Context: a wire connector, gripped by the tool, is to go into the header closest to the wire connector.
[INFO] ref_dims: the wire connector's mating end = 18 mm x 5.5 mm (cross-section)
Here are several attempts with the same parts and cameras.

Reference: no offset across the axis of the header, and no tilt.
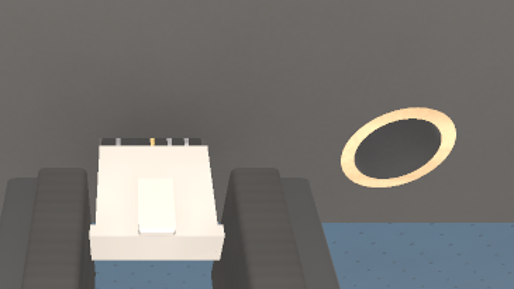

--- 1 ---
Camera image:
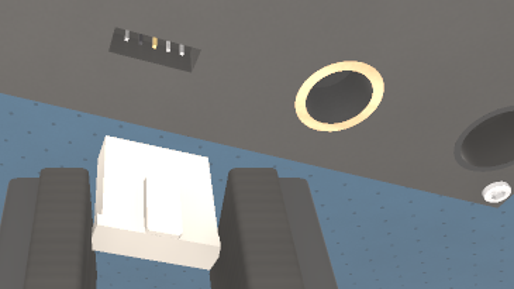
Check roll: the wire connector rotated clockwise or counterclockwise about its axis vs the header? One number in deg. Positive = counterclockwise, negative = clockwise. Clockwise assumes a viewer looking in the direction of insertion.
-1

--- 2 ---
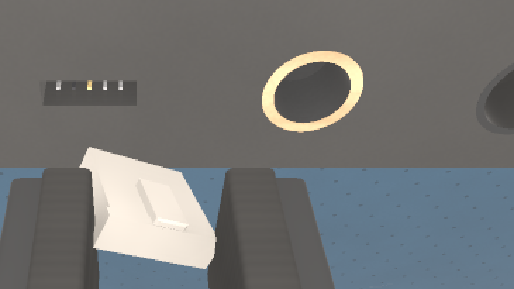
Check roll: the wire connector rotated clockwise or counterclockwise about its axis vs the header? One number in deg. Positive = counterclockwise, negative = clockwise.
-26

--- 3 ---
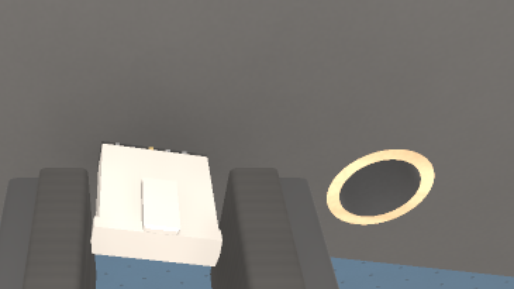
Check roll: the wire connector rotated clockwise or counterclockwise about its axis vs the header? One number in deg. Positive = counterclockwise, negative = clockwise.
0

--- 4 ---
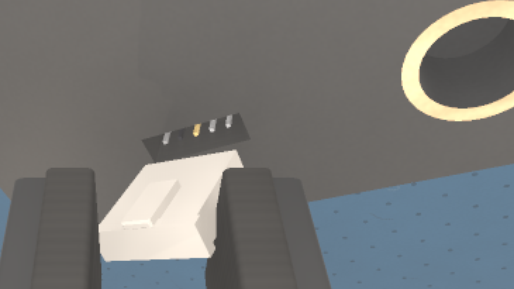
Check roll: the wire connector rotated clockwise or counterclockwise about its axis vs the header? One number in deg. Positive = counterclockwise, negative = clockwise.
2

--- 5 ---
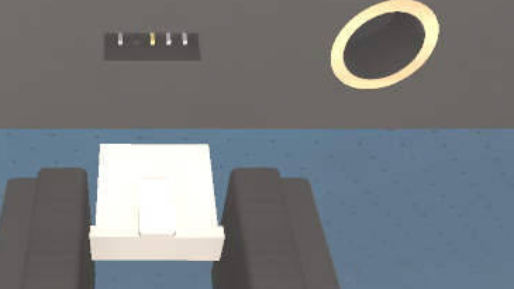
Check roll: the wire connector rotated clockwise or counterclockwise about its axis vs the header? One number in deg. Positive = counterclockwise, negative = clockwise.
0

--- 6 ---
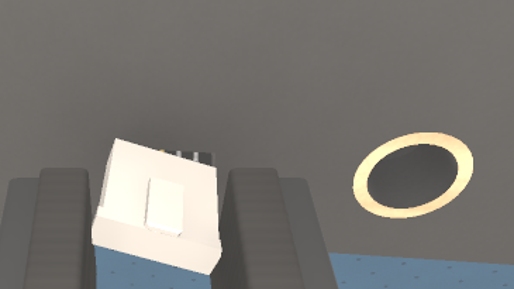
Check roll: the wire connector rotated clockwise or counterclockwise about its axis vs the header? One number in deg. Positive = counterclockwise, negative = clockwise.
-16

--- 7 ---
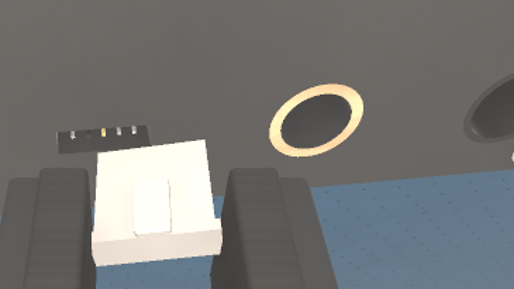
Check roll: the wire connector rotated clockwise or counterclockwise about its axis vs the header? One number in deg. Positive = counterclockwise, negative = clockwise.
10
